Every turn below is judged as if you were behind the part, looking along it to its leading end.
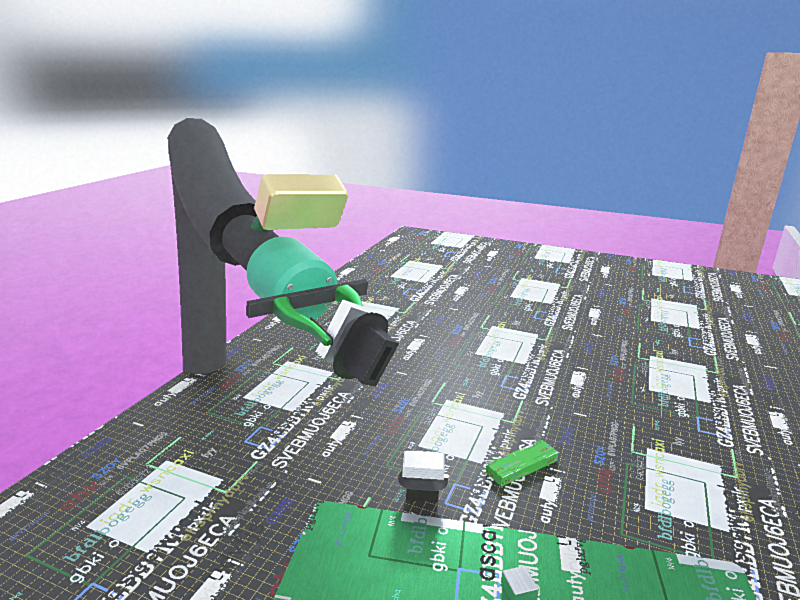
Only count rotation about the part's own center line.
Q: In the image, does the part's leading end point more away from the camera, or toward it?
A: Toward

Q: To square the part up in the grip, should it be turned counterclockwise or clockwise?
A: Clockwise

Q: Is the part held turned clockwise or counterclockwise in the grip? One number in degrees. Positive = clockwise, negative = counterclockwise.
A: -27
